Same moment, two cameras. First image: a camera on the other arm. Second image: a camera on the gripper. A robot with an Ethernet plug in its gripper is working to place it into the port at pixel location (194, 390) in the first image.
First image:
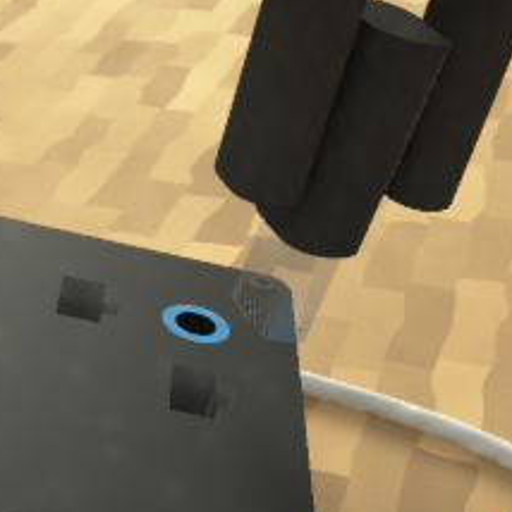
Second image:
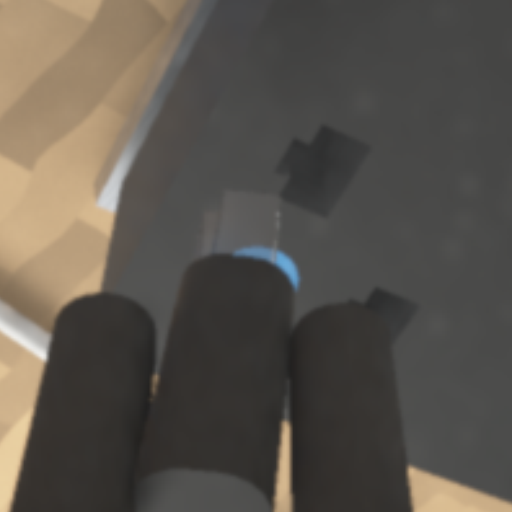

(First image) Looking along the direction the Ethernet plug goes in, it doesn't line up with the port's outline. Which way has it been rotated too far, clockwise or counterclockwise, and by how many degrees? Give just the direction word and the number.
counterclockwise 23
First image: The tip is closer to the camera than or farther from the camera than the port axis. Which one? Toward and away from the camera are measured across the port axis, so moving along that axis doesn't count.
farther
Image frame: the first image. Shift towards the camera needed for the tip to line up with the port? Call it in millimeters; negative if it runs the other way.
6.6
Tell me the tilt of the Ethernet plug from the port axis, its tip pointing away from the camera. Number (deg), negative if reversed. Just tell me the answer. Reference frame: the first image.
-3
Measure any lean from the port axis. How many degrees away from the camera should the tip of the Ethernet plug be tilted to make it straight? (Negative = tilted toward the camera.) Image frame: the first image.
3°
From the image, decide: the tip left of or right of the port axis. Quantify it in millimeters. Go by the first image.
right, 6.6 mm
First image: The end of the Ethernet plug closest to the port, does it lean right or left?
It leans left.
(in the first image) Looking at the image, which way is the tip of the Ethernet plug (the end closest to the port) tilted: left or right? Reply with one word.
left
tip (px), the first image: [266, 320]
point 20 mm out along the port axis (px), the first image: [231, 273]
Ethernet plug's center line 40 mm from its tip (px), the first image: [375, 60]
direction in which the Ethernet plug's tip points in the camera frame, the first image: [-0.27, 0.81, 0.52]
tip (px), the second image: [250, 231]
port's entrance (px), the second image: [324, 172]
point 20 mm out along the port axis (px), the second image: [331, 267]
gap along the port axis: 11.0 mm
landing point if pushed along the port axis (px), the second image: [251, 181]
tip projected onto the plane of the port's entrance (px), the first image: [245, 381]
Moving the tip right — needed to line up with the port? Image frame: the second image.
yes
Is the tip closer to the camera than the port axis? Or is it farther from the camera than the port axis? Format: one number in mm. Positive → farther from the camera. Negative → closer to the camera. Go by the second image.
1.0
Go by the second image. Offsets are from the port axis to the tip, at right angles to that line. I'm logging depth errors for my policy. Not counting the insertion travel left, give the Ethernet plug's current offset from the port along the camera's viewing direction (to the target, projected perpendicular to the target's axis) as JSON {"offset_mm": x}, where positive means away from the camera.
{"offset_mm": 1.0}
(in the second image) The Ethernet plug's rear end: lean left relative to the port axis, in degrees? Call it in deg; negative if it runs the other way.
5
